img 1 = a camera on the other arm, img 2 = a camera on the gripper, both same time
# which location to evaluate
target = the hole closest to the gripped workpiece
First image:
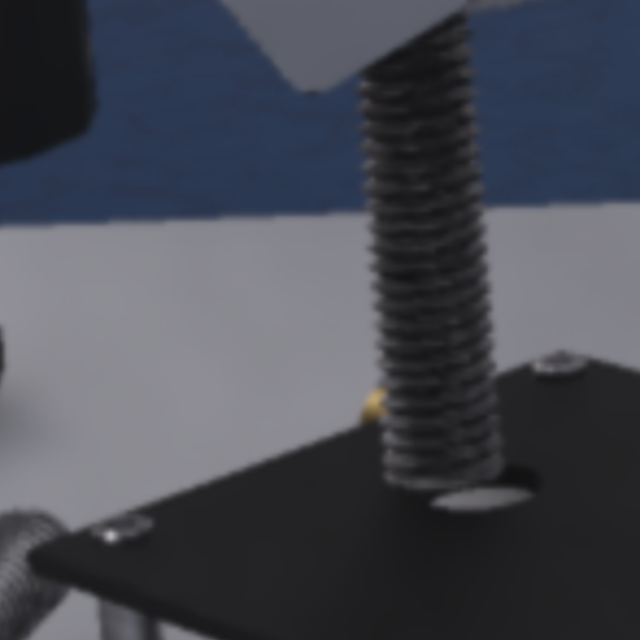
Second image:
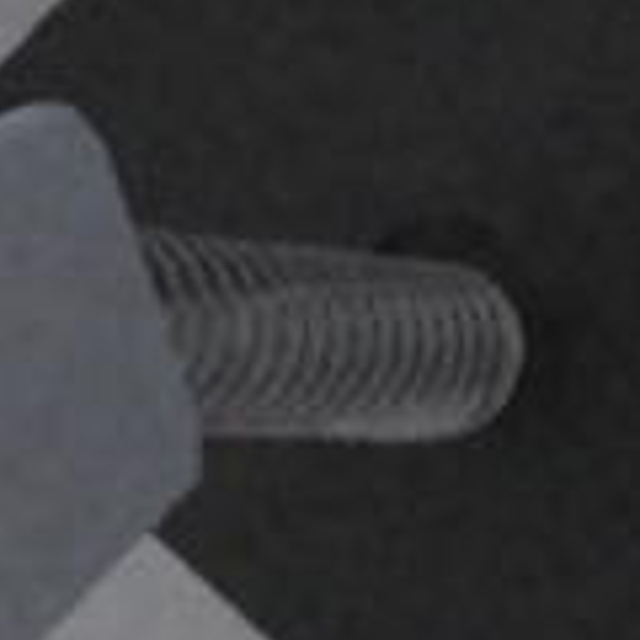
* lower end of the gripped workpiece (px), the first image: [444, 476]
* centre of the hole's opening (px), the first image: [481, 485]
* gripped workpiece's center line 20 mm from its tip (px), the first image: [426, 235]
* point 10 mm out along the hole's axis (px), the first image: [472, 368]
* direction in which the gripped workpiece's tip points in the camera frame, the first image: [0.07, 0.99, 0.10]
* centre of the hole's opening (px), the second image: [439, 304]
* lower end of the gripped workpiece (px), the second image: [444, 352]
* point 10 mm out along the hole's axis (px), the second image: [323, 289]
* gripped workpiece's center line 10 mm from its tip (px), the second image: [312, 342]
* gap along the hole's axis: 1.4 mm
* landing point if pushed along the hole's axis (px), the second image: [459, 353]
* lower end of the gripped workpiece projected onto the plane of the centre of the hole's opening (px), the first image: [445, 492]

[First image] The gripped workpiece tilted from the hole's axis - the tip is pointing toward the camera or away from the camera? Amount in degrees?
4 degrees toward

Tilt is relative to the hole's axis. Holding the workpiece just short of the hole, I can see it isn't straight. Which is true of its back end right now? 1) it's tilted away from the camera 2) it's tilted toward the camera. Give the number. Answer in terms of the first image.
1

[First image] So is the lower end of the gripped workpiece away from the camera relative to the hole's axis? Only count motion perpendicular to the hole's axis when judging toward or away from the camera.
no

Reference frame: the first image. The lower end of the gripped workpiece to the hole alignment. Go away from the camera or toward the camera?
away

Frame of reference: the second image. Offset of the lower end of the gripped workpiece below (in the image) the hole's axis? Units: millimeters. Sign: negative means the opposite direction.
2.6

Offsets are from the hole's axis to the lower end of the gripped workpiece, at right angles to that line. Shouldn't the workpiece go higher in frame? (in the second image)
Yes
